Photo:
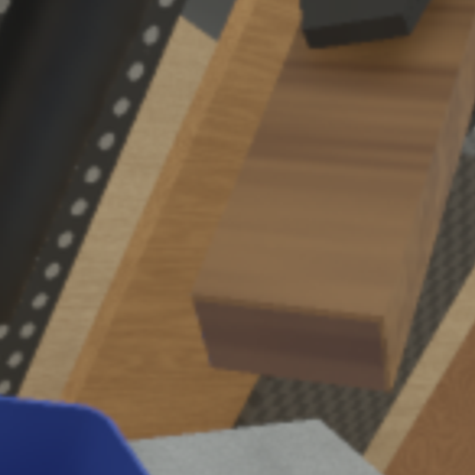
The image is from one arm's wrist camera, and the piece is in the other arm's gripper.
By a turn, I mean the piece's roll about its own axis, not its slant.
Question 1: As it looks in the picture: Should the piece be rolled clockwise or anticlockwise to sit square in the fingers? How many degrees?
anticlockwise, 12°
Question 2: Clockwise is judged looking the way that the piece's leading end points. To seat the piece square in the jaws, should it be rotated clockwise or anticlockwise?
clockwise
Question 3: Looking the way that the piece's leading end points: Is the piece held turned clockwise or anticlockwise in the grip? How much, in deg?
anticlockwise, 12°
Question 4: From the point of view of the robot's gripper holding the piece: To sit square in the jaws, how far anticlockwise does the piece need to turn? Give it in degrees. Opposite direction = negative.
-12
